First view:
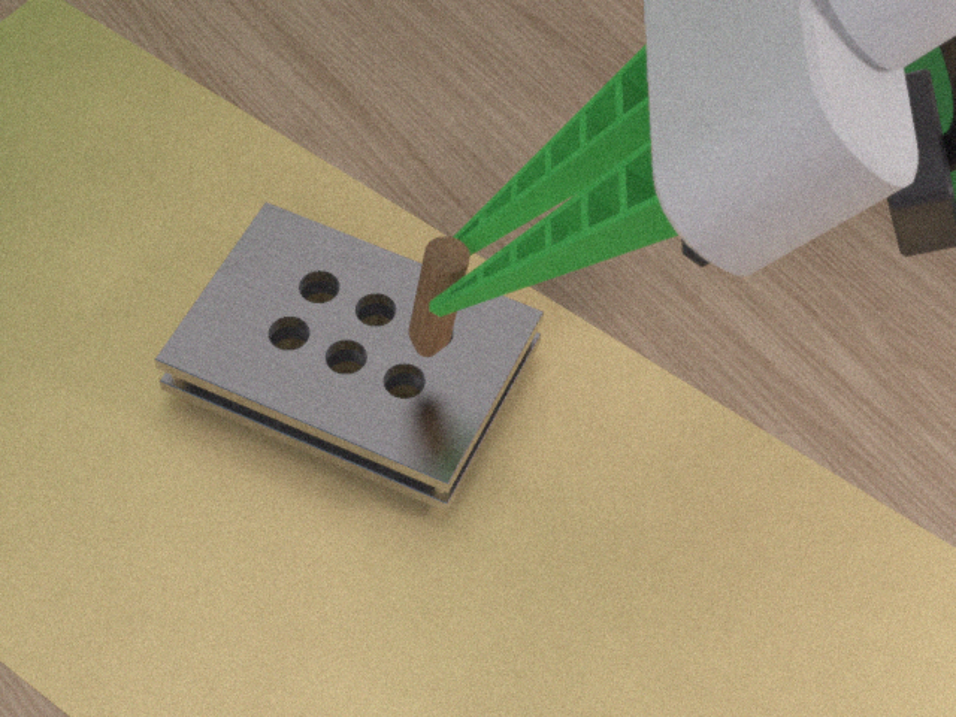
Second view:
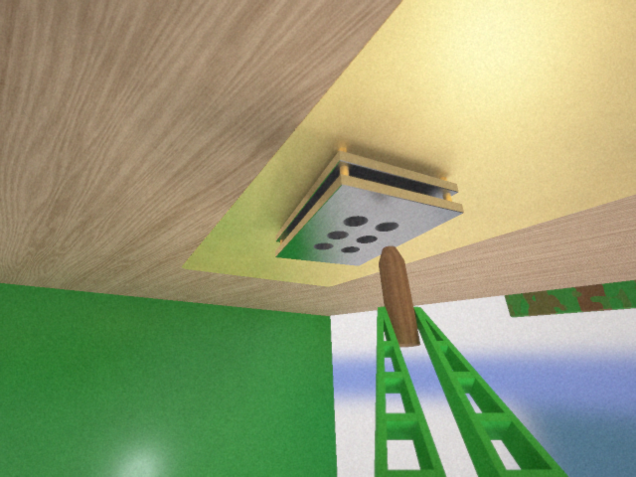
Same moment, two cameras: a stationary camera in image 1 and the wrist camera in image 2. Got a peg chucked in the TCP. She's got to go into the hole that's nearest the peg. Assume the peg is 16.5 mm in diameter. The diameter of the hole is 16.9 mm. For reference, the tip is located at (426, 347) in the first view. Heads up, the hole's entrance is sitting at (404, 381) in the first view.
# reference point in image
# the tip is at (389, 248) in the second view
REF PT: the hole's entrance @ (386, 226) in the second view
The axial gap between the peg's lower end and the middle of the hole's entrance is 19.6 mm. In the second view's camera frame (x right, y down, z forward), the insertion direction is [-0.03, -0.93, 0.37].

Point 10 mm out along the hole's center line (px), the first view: (404, 367)
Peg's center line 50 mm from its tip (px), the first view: (443, 270)
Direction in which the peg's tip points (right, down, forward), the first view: [-0.15, 0.56, 0.82]
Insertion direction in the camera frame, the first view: [-0.03, 0.56, 0.83]
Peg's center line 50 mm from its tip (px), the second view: (402, 327)
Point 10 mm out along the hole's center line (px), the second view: (388, 239)
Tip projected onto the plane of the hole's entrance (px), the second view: (385, 221)
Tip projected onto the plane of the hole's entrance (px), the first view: (426, 375)
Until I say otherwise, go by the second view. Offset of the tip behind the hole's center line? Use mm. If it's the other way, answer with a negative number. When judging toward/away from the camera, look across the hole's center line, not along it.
-9.0
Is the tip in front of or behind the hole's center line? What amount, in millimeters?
In front, 9.0 mm
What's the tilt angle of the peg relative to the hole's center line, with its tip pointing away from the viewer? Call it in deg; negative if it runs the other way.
6.5
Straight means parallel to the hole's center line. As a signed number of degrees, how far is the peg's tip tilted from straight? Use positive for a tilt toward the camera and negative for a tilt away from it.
-6.5°
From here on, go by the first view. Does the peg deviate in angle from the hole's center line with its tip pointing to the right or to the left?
Left
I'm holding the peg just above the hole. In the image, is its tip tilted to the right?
No
